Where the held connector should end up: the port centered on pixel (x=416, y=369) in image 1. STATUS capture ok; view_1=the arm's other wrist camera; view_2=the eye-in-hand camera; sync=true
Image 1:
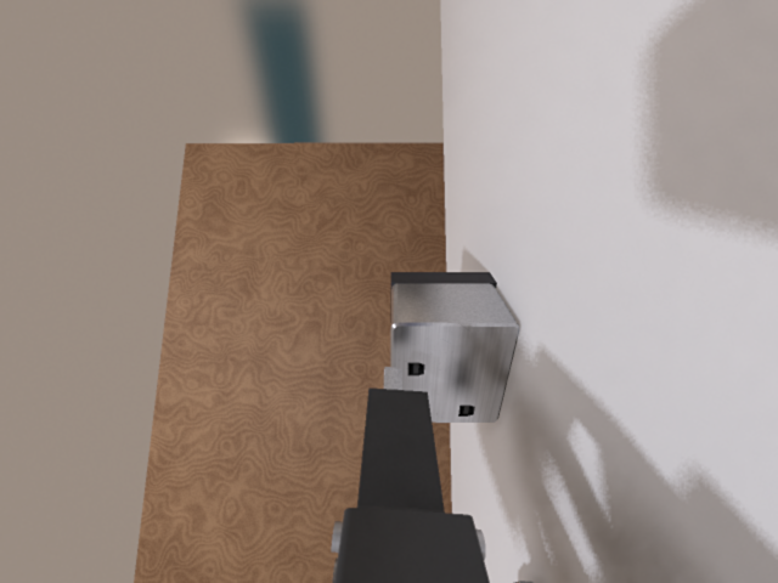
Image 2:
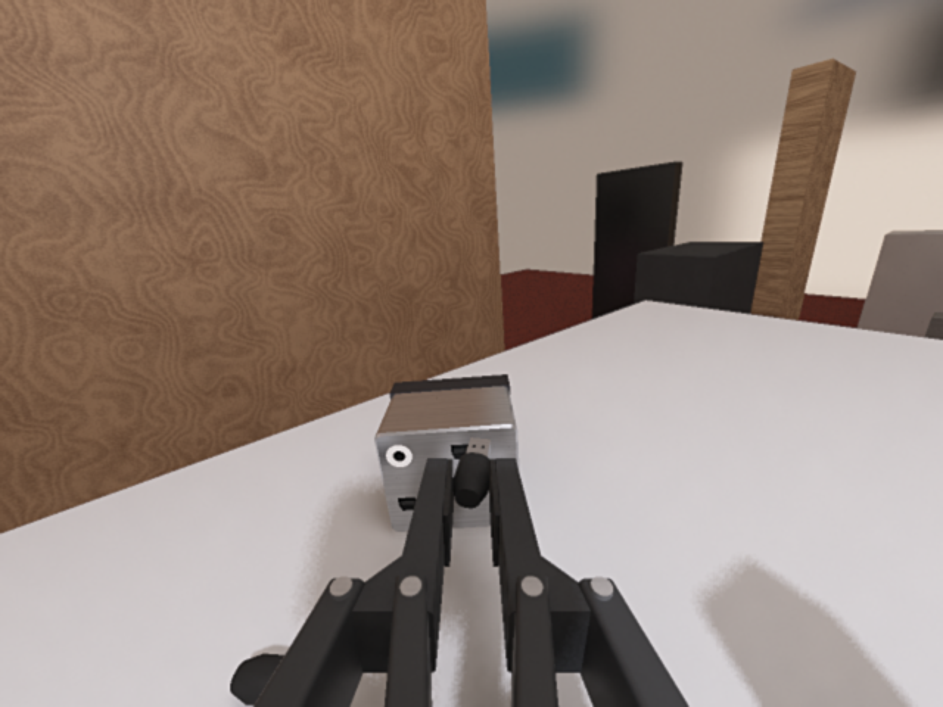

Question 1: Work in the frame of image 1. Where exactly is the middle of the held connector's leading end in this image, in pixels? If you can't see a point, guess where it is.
(392, 372)
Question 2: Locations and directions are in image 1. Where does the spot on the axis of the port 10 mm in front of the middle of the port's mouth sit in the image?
(417, 385)
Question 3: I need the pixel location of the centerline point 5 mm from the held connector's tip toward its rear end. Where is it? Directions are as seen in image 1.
(392, 382)
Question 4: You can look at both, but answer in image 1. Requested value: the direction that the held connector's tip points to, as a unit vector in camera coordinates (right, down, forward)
[0.01, -0.62, 0.79]
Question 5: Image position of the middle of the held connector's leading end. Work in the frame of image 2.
(480, 445)
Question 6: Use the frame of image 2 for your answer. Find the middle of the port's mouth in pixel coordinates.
(460, 452)
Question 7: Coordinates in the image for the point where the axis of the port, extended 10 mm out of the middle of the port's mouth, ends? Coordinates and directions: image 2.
(460, 466)
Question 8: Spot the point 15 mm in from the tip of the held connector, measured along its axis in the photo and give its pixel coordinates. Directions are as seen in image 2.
(474, 470)
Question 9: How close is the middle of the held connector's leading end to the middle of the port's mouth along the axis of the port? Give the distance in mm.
12.5 mm
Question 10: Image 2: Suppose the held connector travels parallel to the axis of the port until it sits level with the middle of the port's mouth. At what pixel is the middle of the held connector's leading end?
(480, 429)
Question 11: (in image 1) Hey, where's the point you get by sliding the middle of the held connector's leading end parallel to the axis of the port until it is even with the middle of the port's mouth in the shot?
(392, 353)
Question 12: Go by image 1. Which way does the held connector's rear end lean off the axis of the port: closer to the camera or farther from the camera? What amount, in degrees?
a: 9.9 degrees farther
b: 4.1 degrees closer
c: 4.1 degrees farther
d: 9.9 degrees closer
a
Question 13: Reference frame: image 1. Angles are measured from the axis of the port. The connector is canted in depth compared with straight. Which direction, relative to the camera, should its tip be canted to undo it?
Away from the camera
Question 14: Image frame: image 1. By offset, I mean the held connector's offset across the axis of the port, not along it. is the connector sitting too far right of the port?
no
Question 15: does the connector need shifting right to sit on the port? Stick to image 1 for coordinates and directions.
yes
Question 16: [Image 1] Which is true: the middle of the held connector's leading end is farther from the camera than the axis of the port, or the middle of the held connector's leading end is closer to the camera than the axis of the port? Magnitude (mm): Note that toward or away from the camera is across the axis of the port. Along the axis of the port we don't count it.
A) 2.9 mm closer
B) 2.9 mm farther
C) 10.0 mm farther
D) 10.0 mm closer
D
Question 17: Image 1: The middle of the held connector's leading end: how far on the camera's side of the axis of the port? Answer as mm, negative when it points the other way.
+10.0
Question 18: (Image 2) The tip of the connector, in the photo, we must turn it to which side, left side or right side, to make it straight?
left
